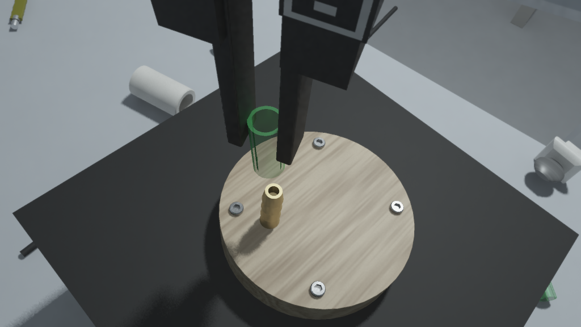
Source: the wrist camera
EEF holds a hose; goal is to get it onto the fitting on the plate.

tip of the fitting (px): (273, 191)
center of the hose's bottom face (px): (269, 165)
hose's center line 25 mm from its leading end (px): (266, 124)
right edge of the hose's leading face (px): (284, 166)
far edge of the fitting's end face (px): (274, 183)
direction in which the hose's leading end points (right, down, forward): [0.00, 0.53, 0.85]
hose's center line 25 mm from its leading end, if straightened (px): (273, 122)
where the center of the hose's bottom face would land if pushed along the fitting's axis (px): (267, 183)

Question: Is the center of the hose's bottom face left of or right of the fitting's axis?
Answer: left

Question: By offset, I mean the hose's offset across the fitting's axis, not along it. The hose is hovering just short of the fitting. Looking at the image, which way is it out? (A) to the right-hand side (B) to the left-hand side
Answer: B

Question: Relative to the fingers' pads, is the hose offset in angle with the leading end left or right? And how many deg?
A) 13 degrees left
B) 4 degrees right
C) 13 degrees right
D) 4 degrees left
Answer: B

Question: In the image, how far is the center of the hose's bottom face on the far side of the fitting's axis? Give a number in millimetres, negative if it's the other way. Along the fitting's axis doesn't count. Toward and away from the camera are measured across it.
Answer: 3.2

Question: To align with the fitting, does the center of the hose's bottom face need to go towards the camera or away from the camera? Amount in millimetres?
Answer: towards, 3.2 mm

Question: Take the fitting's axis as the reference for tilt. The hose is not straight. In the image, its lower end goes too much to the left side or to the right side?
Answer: right

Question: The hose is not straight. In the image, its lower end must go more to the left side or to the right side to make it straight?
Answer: left

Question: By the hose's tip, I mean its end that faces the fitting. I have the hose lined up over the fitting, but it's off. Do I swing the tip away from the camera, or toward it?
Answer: Toward the camera.
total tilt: 6 degrees
